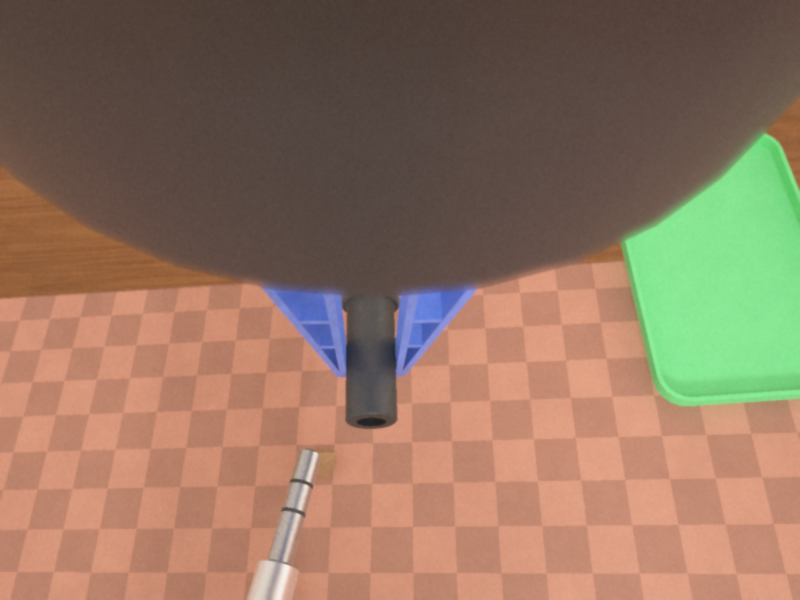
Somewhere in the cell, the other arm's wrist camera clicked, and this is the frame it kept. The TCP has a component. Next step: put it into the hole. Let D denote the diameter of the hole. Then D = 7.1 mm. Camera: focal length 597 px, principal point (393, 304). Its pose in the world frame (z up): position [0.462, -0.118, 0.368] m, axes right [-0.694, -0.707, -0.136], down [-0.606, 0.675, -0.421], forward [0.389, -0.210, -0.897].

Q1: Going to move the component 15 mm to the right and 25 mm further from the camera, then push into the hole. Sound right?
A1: No. That move goes the wrong way. Tilt the component's back end 12.4° to the right and 7.6° further from the camera, pivoting on its tip. Move the component 15 mm to the right and 25 mm nearer to the camera. Then slide it straight in.
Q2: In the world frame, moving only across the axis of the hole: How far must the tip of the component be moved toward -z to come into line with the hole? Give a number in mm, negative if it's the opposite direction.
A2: -21
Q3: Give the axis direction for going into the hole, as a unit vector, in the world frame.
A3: [0.74, -0.68, -0.05]
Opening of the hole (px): (371, 421)
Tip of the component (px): (310, 451)
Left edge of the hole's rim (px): (356, 421)
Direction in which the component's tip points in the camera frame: [0.18, -0.79, 0.59]
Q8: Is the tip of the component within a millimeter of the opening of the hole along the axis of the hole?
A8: Yes
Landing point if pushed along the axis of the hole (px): (310, 449)
